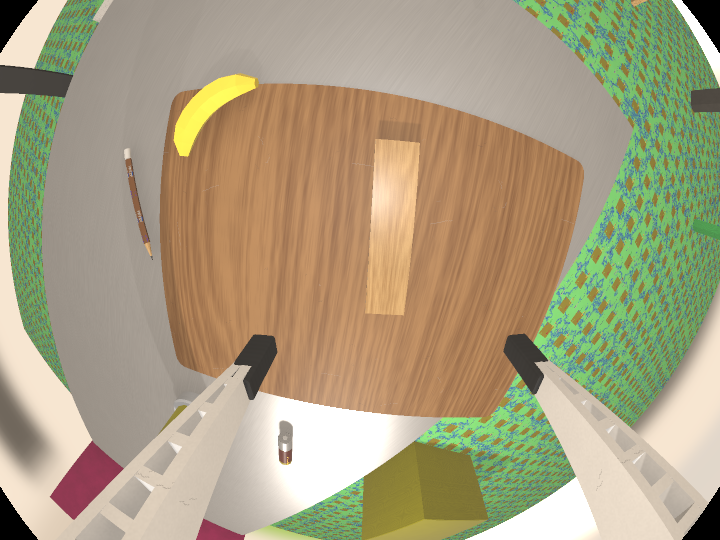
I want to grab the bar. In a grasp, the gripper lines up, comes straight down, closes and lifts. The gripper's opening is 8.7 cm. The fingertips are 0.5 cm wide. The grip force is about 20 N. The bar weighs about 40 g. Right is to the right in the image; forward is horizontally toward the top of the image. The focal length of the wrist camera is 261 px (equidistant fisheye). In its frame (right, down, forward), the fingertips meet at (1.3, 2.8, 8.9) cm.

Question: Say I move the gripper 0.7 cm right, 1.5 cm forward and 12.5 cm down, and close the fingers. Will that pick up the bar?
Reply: No.

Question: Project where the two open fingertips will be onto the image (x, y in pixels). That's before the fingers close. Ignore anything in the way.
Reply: (334, 238) and (443, 240)

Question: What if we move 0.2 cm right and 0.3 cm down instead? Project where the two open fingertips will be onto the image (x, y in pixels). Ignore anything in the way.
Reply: (283, 340) and (505, 339)

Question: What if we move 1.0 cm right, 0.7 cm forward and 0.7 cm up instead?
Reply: (295, 340) and (537, 334)
